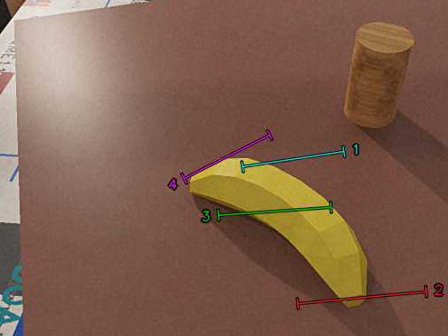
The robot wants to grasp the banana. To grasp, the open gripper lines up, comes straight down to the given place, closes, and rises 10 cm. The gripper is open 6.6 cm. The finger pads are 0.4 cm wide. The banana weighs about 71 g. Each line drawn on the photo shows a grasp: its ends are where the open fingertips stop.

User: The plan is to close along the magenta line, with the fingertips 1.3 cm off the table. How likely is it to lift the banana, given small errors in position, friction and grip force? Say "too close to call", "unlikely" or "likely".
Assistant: unlikely
